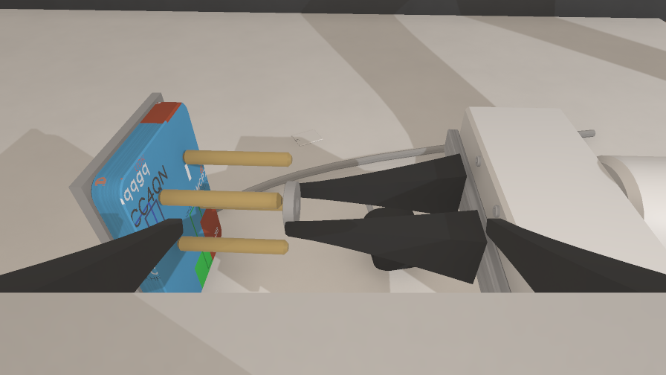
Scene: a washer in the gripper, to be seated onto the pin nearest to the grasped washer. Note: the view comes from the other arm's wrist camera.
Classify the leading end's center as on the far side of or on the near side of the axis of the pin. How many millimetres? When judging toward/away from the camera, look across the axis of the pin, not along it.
Unclear from this view: somewhere between 7.0 mm to the near side and 4.0 mm to the far side. I'd look again from closer, or from another side.

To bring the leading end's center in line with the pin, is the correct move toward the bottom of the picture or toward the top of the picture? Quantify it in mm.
Up, 2.0 mm

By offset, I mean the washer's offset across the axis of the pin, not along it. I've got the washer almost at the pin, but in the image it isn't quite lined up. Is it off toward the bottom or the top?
bottom

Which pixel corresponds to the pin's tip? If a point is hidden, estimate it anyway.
[281, 200]

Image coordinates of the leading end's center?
[286, 205]

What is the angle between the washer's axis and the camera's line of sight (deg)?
80°

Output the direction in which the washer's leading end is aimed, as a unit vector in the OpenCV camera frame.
[-1.00, -0.03, 0.06]

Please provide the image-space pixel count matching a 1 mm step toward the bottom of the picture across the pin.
2.1

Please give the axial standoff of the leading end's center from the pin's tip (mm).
2.2 mm

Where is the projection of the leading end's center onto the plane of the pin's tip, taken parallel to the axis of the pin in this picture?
[282, 205]
